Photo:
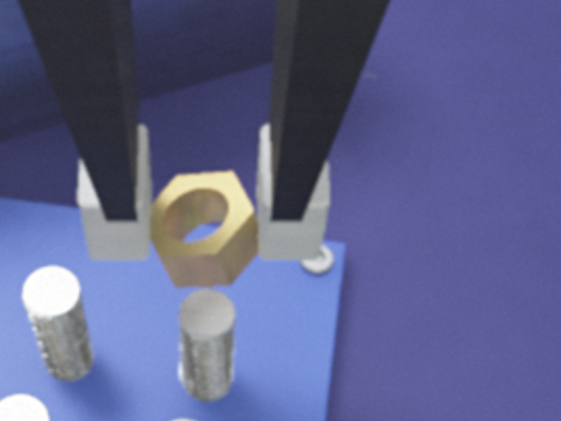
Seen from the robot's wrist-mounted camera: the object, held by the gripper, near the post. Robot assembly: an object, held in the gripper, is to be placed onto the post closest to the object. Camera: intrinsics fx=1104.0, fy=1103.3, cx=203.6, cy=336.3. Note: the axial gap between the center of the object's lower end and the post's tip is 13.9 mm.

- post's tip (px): [207, 312]
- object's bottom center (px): [211, 247]
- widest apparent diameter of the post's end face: 57 px
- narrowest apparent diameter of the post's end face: 50 px
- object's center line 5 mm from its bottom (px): [202, 228]
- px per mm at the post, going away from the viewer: 5.2
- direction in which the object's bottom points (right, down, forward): [0.29, 0.55, 0.78]
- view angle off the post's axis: 28°
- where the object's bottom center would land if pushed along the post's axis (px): [211, 290]
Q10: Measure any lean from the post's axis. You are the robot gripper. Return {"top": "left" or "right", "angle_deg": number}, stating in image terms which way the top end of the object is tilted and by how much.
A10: {"top": "left", "angle_deg": 17}
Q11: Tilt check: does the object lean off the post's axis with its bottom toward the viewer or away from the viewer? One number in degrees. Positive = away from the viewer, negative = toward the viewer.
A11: -8
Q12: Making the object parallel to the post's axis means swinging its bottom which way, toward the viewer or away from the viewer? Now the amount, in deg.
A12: away, 8°
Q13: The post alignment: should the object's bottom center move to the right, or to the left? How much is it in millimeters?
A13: left, 0.7 mm
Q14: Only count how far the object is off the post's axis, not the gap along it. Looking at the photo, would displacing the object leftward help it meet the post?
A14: Yes
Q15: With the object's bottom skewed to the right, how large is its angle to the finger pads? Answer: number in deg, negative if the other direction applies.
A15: +17
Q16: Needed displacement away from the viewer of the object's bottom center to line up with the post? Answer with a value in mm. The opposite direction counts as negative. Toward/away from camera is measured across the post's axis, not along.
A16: -4.3
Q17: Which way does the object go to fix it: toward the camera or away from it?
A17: Toward the camera, 4.3 mm.
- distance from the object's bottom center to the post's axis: 4.3 mm
